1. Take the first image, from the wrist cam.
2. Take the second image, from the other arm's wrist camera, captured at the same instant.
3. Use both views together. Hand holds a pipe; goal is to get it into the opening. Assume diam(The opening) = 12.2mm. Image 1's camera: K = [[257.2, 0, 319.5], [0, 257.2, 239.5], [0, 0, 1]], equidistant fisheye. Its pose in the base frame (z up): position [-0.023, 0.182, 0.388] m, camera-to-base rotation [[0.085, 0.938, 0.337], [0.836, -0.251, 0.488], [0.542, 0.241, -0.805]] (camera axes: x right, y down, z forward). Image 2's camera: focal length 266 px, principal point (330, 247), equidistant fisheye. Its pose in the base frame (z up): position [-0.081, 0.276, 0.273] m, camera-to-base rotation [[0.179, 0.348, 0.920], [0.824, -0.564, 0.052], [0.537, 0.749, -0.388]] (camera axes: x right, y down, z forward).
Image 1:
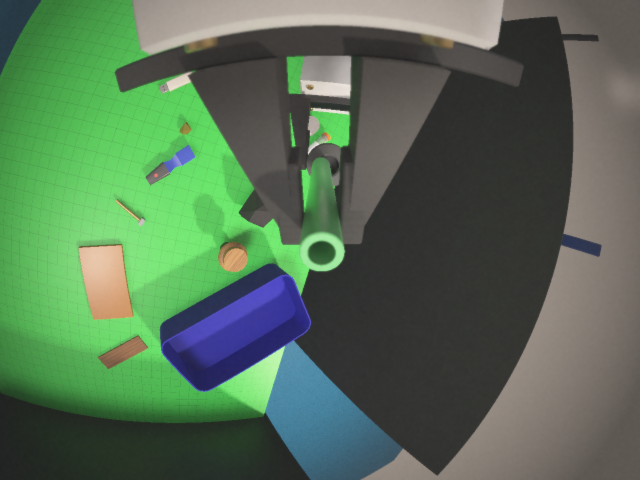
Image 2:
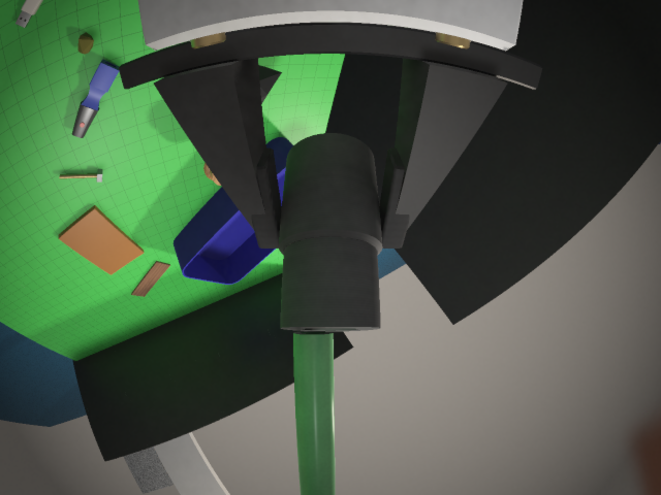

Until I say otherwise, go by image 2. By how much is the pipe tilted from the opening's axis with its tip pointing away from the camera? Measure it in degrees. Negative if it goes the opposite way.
-8
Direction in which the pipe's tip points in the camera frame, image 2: [-0.01, -0.98, 0.22]
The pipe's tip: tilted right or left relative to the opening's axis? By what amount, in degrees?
Left, 1 degree
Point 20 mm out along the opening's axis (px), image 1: (329, 168)
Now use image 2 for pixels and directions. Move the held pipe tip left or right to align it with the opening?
Right
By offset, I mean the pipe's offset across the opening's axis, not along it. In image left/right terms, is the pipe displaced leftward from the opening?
Yes
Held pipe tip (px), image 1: (320, 166)
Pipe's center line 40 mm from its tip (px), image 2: (316, 465)
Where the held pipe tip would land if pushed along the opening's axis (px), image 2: (313, 329)
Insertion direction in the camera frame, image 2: [0.00, -0.94, 0.35]
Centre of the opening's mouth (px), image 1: (328, 165)
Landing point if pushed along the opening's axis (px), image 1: (320, 165)
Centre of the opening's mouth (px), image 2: (330, 329)
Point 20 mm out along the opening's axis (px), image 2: (330, 406)
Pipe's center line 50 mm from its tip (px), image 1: (321, 190)
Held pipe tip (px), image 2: (313, 332)
